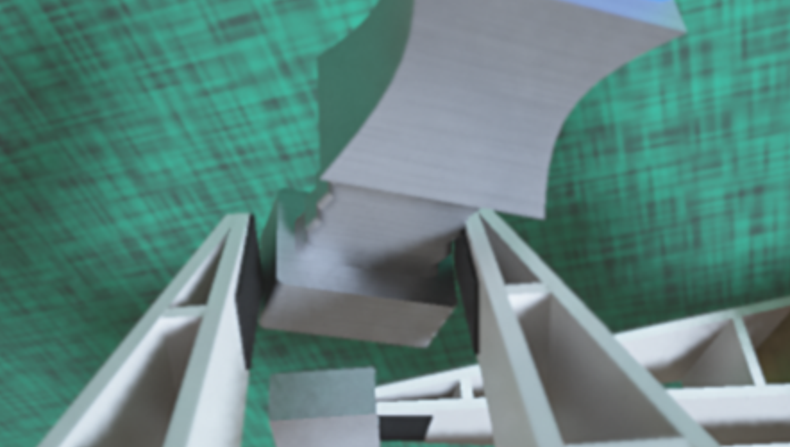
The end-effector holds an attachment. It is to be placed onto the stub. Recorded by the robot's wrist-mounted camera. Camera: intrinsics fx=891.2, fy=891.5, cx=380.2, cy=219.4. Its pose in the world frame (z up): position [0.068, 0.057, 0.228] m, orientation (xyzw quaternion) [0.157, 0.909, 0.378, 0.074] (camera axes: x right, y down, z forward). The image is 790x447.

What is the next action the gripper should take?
Tilt the attachment's rear end 21 degrees left, pivoting on its leading end. Shift the attachment 6 mm left and 3 mm towards the camera. Then push it straight on.

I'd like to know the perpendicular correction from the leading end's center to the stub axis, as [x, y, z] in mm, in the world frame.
[5.2, -1.2, 4.2]

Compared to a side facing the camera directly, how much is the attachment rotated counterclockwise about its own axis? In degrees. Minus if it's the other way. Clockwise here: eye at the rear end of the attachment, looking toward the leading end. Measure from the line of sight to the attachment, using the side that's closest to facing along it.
26

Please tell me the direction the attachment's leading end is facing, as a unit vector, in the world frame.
[0.63, 0.77, -0.08]

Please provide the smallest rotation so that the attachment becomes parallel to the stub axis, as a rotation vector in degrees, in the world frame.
[-1, 3, 21]

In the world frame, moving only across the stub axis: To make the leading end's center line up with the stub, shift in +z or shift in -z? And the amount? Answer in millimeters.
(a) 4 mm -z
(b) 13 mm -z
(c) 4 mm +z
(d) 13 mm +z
c
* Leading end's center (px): x=343, y=291
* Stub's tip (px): x=322, y=393
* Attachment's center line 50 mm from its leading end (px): x=471, y=57
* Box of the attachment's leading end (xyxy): [256, 233, 428, 349]
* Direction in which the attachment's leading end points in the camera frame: [-0.33, 0.60, 0.73]
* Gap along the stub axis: 27 mm
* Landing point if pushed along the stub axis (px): x=352, y=372
